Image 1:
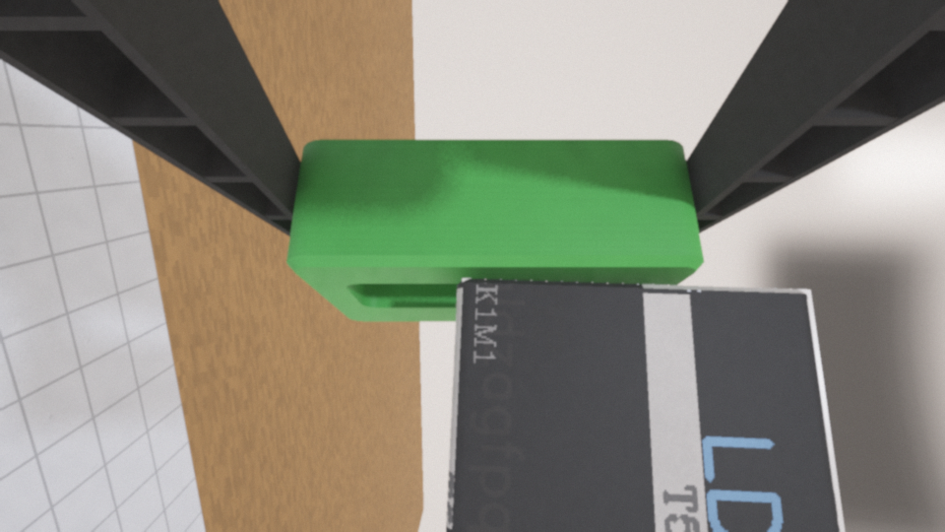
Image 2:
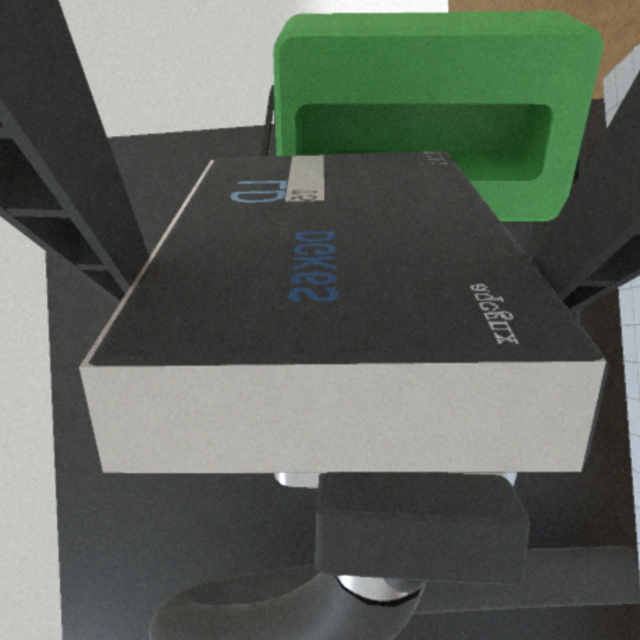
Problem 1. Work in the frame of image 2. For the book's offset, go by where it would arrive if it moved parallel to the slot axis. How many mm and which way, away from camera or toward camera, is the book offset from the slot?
9 mm away from the camera.
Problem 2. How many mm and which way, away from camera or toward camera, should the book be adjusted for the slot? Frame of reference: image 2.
9 mm toward the camera.
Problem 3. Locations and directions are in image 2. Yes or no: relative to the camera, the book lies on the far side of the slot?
Yes
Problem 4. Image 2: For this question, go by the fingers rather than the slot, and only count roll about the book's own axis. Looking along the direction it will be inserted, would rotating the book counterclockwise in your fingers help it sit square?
No
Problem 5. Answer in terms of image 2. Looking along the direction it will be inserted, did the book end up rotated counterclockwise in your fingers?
Yes
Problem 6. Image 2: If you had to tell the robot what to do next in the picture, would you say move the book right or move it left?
I'd say move it right.
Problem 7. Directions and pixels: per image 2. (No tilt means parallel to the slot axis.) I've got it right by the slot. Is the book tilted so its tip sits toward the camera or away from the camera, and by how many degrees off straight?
Tip away from the camera, 5°
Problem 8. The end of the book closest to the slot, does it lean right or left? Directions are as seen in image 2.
It leans left.
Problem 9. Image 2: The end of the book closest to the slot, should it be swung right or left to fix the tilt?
It should be swung right.
